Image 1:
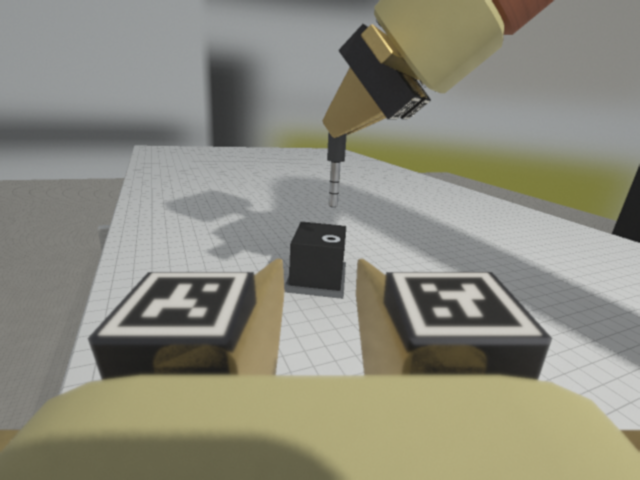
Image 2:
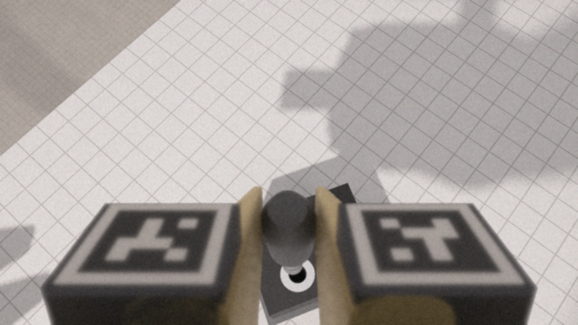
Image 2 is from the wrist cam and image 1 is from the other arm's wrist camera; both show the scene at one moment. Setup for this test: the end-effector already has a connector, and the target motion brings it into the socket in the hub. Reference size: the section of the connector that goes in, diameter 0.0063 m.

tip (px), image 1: (333, 206)
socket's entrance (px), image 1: (331, 238)
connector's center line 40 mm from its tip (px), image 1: (336, 144)
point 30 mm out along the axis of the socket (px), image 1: (334, 196)
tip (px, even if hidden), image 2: (292, 264)
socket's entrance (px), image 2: (297, 274)
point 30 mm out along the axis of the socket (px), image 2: (298, 261)
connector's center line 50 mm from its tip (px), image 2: (288, 224)
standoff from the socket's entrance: 23.5 mm
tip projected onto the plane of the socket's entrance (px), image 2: (292, 274)
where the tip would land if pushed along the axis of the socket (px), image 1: (330, 239)
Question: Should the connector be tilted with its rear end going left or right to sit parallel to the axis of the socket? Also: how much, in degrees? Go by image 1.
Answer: right, 1 deg
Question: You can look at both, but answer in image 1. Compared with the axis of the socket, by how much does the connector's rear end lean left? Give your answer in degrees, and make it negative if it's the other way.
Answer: 1
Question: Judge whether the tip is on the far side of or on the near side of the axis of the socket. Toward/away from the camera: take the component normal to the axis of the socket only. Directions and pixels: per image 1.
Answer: near side
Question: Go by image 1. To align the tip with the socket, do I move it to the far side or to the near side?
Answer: far side
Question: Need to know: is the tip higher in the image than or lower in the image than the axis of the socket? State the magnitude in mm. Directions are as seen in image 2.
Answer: lower, 0.1 mm
